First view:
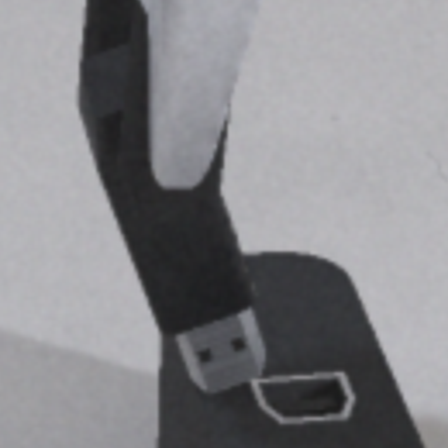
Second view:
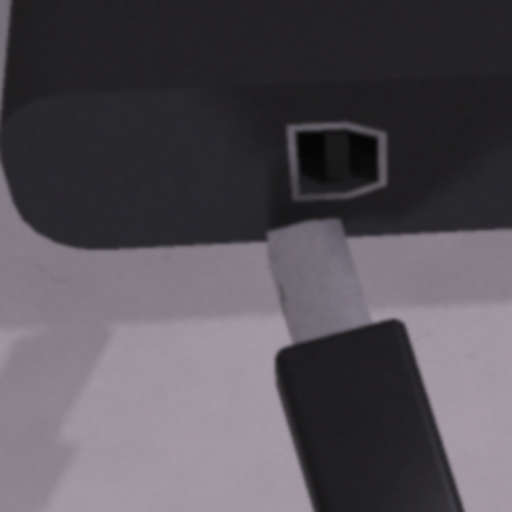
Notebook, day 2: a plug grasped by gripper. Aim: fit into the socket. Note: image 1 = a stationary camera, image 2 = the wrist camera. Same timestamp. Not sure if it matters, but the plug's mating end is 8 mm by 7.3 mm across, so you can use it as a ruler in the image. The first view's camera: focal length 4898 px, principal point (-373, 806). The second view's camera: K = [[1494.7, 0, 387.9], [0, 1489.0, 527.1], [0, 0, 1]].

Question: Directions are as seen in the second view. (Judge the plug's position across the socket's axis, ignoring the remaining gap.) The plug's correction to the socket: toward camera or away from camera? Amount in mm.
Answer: Toward camera, 7.4 mm.
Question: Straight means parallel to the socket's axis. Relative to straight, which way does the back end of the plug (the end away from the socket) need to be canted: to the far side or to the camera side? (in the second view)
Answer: Camera side
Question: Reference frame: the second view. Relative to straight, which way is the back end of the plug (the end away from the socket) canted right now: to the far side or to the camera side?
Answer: Far side
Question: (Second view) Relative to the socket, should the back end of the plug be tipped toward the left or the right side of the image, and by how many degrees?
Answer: Toward the left side, 13 degrees
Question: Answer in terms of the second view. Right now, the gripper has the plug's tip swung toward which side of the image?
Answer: Left
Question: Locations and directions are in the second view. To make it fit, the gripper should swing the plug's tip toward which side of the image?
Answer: Right
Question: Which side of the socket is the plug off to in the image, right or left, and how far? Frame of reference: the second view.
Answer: Left, 3.8 mm
